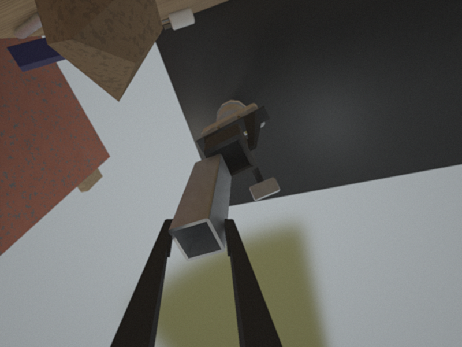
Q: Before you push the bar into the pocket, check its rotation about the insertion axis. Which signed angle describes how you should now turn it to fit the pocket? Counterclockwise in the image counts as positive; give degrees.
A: +5.5°

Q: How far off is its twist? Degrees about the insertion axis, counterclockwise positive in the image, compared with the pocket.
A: -5.5

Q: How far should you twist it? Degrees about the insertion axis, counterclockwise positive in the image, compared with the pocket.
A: +5.5

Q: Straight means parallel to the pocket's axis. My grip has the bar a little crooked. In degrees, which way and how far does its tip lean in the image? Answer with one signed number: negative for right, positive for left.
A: -4.1°

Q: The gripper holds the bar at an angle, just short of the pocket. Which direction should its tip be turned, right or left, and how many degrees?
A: Left, 4.1 degrees

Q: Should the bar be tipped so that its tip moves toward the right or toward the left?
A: Its tip should move toward the left.

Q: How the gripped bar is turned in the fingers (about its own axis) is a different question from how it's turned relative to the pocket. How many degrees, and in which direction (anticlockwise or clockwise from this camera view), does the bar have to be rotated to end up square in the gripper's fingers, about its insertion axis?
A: 25.8°, clockwise

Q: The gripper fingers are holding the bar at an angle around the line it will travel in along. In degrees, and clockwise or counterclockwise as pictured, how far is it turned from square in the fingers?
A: 25.8 degrees, counterclockwise

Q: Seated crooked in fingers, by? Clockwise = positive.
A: -25.8°

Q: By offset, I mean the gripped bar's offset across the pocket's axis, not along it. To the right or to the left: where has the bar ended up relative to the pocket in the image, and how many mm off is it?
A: To the left, 18.2 mm

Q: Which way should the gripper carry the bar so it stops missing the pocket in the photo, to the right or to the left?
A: It should carry it to the right.

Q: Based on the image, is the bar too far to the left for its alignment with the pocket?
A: Yes

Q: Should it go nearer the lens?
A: Yes

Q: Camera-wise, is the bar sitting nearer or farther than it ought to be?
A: farther

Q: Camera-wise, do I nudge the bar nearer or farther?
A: nearer
